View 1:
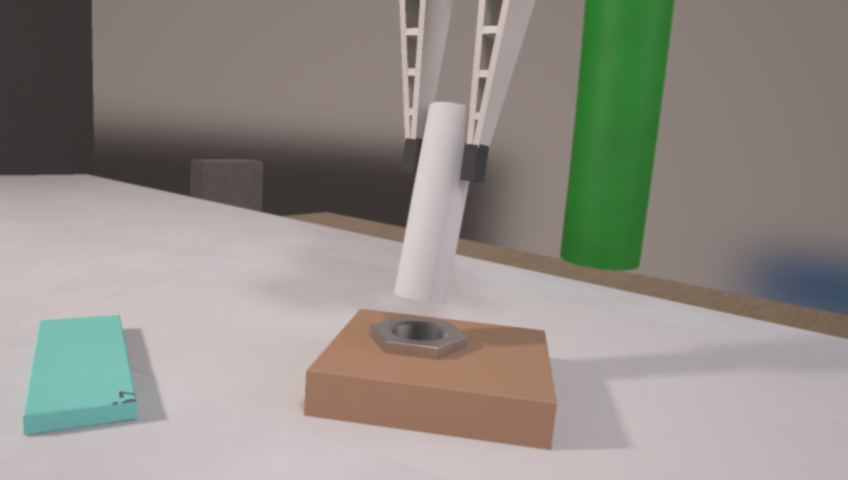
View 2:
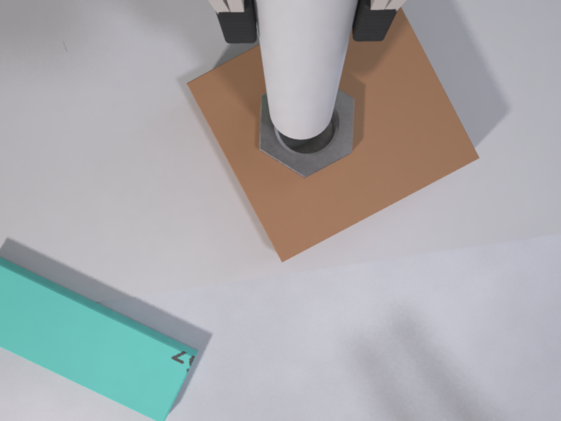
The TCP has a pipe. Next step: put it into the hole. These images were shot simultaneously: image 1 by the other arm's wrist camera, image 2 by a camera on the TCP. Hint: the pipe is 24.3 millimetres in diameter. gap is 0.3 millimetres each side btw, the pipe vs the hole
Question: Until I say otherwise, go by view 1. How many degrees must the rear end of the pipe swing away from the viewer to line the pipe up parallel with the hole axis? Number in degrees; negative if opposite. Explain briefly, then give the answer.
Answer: If it were straight, the pipe would be seen about 74° from end-on
It's seen about 85° from end-on
Its rear end leans 85 - 74 = 11° away from the viewer, so its tip points toward the viewer
Final answer: -11
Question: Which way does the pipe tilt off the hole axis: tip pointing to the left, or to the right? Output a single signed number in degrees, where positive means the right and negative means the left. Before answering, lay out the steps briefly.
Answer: Tip at x=420, y=298
50 mm back along its center line: x=440, y=191
If it were straight, that would be at x=428, y=189
The difference has a component of 11.8 px to the right
At about 2.22 px/mm, that's 11.8 / 2.22 = 5.3 mm
Its rear end leans asin(5.3 / 50) = 6° that way, so its tip points to the left
Final answer: -6
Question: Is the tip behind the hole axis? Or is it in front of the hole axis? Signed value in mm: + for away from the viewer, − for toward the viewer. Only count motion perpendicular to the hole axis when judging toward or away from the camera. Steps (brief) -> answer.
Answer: Tip at x=420, y=298, hole at x=418, y=330
Gap along the axis ≈ 13.9 mm
Pushed straight in, it lands at x=417, y=327
Its miss has a component of 2.9 px away from the viewer
Scale that way ≈ 0.69 px/mm
Offset = 2.9 / 0.69 = 4.2 mm
Final answer: +4.2
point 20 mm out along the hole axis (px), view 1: x=422, y=287
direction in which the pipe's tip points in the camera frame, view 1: [-0.19, 0.98, 0.00]
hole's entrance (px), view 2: x=306, y=123
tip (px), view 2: x=300, y=109
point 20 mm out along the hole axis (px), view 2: x=309, y=114
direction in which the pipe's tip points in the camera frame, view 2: [0.02, 0.17, 0.98]
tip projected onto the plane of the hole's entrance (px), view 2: x=300, y=116
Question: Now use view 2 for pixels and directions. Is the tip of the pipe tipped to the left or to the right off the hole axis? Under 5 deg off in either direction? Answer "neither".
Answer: neither
